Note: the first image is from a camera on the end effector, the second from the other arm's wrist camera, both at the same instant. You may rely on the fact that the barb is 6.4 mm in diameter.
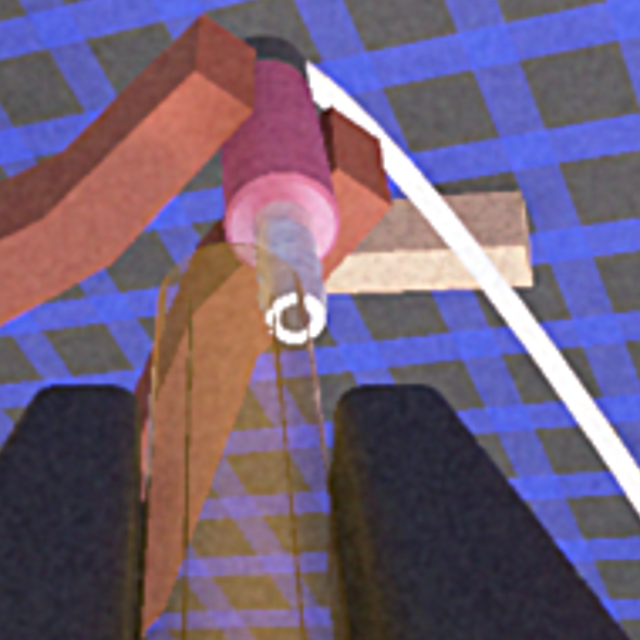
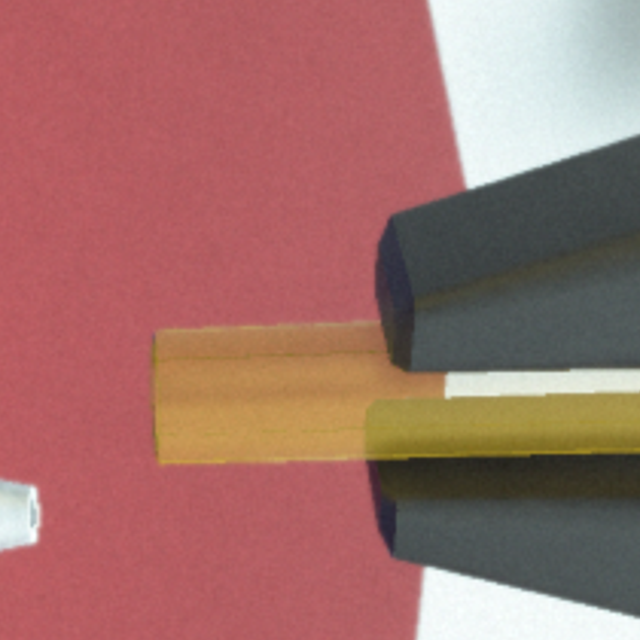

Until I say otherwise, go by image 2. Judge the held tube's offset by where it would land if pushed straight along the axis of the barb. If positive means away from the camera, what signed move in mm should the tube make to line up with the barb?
-4.0 mm

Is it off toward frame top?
Yes
